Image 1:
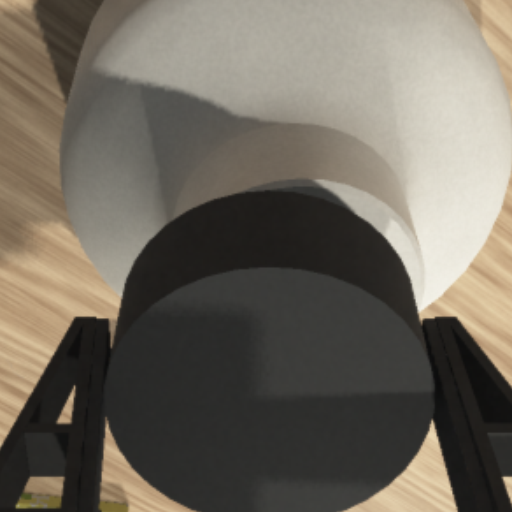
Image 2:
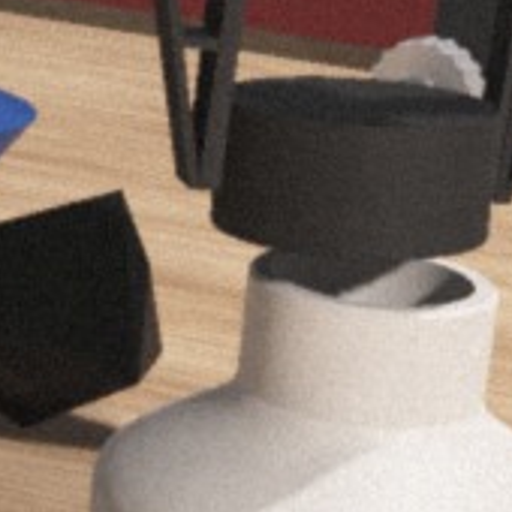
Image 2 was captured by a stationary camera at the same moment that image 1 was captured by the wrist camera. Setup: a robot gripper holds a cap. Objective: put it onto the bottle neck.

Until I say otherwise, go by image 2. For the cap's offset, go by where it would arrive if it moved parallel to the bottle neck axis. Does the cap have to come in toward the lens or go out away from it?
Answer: out
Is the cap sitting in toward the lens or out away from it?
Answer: in
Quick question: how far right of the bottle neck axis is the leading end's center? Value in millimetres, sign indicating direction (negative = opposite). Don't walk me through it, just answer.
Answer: -5
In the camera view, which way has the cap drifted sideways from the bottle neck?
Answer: To the left
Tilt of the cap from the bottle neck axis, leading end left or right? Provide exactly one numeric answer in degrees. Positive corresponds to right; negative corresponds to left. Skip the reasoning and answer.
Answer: 3
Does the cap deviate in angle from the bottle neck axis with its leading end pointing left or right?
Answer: Right
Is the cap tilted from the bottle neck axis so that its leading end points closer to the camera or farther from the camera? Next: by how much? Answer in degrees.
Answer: 1 degree closer
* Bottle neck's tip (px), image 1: [296, 294]
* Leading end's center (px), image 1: [266, 321]
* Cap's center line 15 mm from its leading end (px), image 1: [267, 379]
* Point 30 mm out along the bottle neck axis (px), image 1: [309, 416]
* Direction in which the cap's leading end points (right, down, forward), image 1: [0.06, -0.59, 0.81]
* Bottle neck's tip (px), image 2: [373, 275]
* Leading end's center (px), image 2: [348, 227]
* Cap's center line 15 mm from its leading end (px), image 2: [354, 140]
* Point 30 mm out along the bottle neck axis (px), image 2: [395, 103]
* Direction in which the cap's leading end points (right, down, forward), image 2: [-0.06, 0.96, 0.26]
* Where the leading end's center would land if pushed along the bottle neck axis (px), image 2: [343, 274]
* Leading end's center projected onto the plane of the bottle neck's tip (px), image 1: [264, 291]
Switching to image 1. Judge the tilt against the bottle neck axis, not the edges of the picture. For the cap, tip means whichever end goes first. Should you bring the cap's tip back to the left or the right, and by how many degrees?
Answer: The left, 2°
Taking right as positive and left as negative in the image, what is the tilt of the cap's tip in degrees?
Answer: 2°
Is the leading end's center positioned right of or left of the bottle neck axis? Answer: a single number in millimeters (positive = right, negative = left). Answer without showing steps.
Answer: -5
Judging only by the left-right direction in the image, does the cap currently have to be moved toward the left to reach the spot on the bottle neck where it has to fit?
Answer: No
